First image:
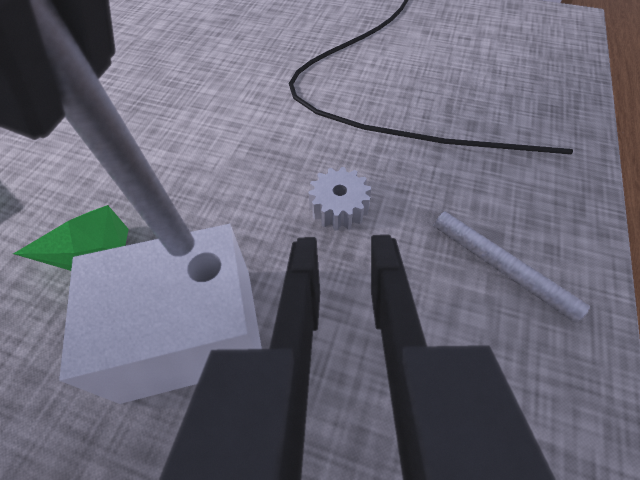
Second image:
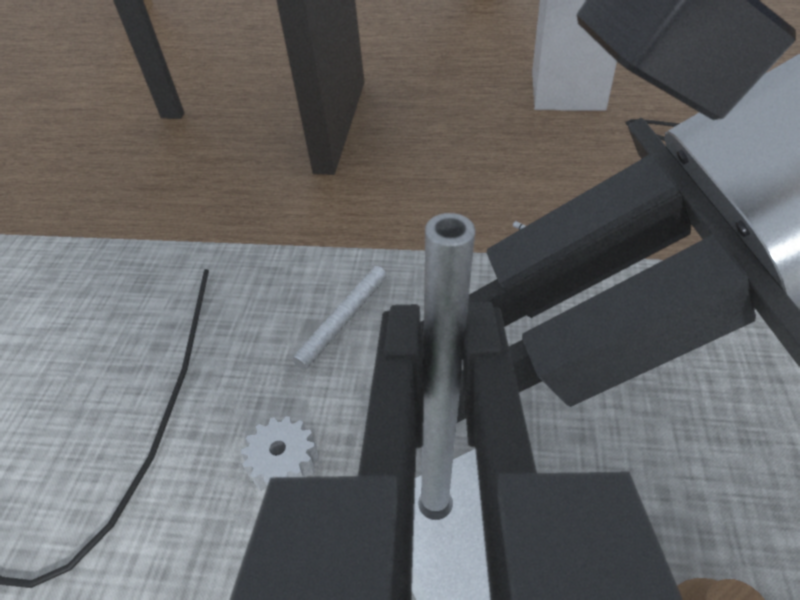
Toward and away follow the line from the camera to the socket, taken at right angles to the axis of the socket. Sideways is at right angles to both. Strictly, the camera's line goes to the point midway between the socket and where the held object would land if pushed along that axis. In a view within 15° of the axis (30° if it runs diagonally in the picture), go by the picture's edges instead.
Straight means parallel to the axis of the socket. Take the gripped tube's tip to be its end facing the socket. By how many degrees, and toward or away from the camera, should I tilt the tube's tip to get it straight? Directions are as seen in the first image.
2.2 degrees, toward the camera.

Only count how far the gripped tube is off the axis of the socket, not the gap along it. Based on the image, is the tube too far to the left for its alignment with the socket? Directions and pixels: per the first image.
Yes

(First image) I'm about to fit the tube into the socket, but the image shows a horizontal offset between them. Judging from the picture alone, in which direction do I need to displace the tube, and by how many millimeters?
Right, 3 mm.

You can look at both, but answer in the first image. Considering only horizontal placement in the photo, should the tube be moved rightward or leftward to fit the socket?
It should be moved rightward.

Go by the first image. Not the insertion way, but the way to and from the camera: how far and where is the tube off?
3 mm too far from the camera

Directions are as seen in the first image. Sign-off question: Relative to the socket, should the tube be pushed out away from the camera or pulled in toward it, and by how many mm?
In toward the camera, 3 mm

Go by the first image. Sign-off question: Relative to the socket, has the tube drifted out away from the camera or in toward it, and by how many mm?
Out away from the camera, 3 mm
